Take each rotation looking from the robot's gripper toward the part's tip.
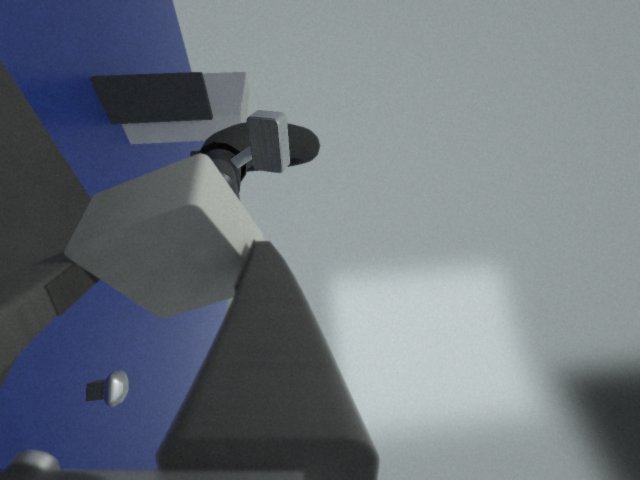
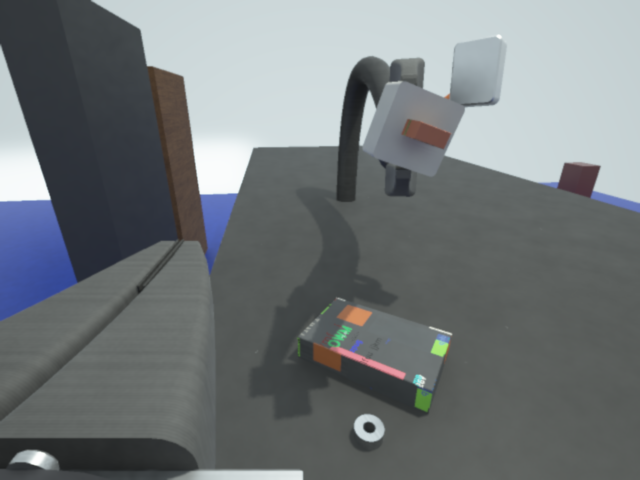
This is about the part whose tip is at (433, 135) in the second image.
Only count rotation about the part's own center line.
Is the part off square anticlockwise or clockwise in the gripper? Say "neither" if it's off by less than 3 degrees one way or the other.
Anticlockwise
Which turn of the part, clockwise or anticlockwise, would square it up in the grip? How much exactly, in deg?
Clockwise, 19 degrees
